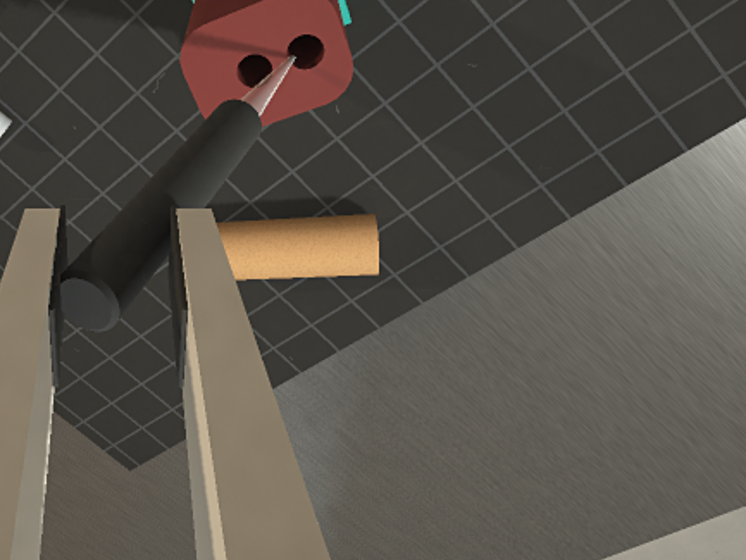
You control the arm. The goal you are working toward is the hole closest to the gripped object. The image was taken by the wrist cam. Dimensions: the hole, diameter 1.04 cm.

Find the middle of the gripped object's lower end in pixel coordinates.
[292, 57]

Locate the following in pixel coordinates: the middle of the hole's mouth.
[305, 52]

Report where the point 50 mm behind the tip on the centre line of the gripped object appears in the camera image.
[235, 125]

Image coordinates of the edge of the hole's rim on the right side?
[324, 49]

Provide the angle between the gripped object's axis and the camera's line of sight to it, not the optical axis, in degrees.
24°

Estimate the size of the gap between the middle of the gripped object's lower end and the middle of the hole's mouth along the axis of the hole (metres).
0.0004 m

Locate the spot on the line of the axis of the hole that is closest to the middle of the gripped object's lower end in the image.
[305, 52]

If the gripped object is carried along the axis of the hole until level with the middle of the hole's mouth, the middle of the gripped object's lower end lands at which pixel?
[292, 56]

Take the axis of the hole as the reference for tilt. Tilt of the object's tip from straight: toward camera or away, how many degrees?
Away, 3°

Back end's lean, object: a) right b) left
b

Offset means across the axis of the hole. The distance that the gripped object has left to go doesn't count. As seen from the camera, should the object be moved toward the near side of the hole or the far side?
near

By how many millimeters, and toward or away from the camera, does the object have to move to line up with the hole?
1.0 mm toward the camera.

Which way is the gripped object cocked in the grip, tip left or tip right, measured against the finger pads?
Right
